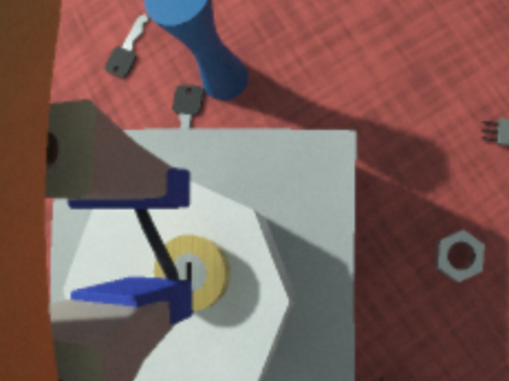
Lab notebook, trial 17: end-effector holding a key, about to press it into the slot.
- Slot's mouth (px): (188, 272)
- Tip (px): (164, 269)
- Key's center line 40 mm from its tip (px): (155, 241)
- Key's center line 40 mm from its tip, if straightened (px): (109, 270)
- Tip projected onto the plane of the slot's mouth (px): (189, 268)
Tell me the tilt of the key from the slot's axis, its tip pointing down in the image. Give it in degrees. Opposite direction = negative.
9
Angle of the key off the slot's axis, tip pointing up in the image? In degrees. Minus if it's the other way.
-9
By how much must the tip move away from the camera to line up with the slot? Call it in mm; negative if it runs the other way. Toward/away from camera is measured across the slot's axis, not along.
0.4
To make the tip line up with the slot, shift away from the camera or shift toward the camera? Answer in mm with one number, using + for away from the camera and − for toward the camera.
0.4
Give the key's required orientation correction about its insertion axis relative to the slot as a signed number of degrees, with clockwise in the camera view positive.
31°
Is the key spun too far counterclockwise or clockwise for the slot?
Counterclockwise
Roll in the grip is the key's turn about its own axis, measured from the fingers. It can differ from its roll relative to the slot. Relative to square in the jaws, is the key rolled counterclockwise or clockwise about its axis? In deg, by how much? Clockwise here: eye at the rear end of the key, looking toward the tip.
Counterclockwise, 27°
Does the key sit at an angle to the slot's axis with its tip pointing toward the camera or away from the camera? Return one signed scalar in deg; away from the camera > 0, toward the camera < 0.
17
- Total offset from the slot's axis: 1.6 mm
